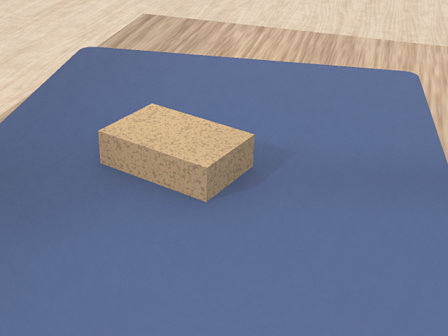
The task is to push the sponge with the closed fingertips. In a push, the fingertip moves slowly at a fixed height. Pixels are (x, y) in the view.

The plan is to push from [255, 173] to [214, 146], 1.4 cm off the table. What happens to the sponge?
It slides, and turns counterclockwise by about 20° (seen from above).

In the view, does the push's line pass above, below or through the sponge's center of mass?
Above it
